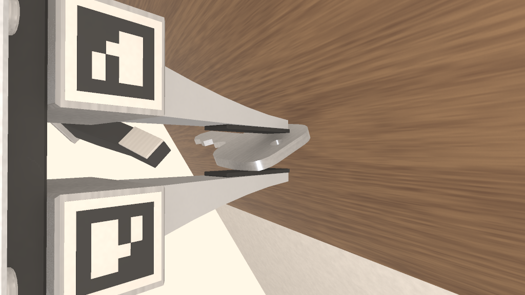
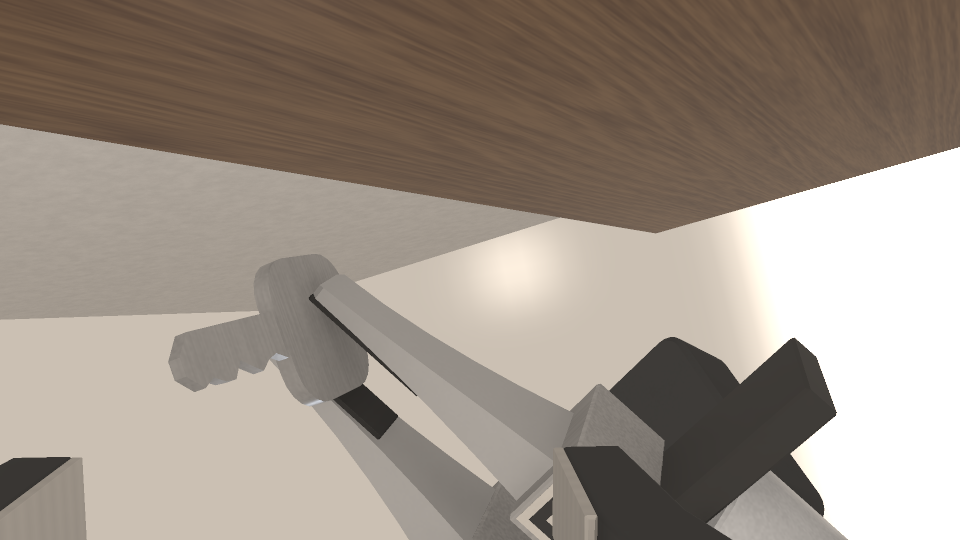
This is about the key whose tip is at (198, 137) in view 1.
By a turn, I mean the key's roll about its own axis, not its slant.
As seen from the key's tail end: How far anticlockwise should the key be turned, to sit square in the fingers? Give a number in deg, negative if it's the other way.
-27

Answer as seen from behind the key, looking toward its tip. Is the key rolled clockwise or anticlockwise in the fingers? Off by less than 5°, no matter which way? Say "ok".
Anticlockwise
